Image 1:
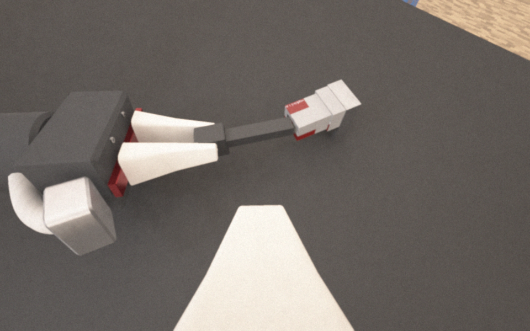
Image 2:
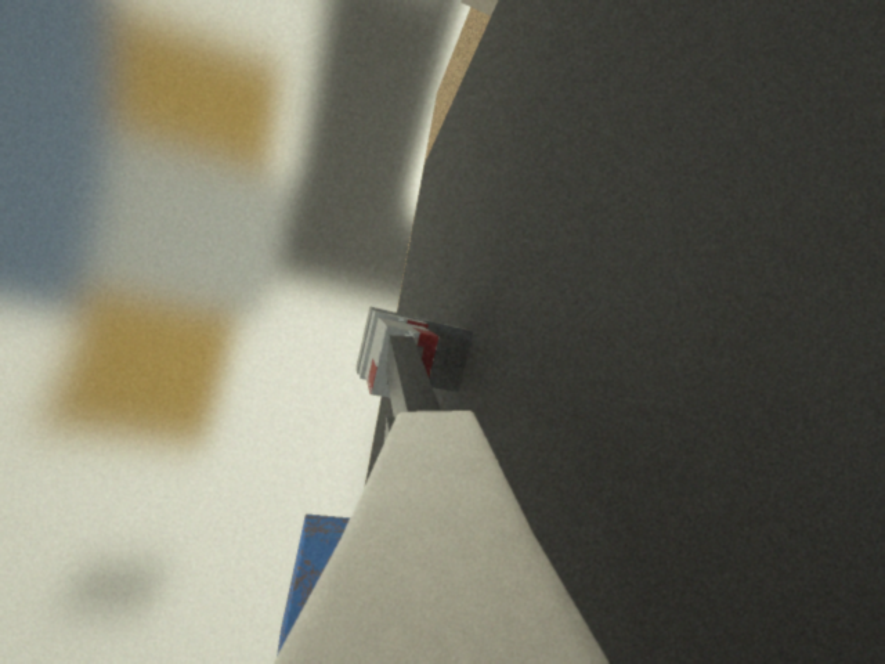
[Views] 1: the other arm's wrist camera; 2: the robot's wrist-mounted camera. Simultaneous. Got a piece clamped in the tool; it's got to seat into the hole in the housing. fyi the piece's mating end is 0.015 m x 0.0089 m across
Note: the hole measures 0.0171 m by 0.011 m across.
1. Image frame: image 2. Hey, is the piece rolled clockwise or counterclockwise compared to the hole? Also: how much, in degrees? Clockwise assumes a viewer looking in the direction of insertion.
counterclockwise, 9.2°
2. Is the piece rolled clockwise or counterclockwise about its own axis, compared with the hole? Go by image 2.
counterclockwise
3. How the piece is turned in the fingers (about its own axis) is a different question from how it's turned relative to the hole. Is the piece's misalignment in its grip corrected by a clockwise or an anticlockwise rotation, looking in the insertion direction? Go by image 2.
Anticlockwise
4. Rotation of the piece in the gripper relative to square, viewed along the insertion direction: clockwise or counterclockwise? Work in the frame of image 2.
Clockwise
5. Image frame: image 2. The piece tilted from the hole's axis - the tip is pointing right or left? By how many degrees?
right, 1.8°
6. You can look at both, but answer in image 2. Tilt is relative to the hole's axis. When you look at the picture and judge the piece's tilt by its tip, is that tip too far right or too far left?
The tip is too far right.
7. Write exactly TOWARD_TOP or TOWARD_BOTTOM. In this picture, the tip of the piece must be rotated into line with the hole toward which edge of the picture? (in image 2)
TOWARD_BOTTOM
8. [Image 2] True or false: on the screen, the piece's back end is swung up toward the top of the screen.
False
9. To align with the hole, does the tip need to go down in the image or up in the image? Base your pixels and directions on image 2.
down
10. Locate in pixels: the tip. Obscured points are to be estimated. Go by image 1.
[291, 125]
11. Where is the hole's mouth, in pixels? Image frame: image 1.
[291, 123]
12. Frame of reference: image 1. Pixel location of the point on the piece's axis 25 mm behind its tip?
[265, 130]
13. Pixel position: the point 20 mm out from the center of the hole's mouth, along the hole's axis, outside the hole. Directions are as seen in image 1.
[271, 131]
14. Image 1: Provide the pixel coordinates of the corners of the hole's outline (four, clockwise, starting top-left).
[287, 113], [295, 127], [294, 133], [286, 120]
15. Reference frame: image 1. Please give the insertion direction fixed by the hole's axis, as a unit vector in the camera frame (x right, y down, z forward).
[0.91, -0.39, 0.15]
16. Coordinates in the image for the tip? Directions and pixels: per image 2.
[399, 353]
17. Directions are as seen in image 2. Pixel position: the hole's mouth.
[405, 365]
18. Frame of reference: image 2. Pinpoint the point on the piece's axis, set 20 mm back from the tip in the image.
[405, 377]
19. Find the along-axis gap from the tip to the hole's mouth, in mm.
1.9 mm
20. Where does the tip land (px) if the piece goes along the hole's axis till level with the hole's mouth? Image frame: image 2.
[398, 353]
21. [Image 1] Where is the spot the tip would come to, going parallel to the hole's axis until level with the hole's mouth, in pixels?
[293, 124]
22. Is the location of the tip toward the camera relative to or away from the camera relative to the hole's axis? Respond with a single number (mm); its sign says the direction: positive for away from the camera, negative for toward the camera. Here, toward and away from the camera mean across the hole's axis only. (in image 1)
-5.5
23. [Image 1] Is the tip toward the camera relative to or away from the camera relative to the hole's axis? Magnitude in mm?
toward, 5.5 mm
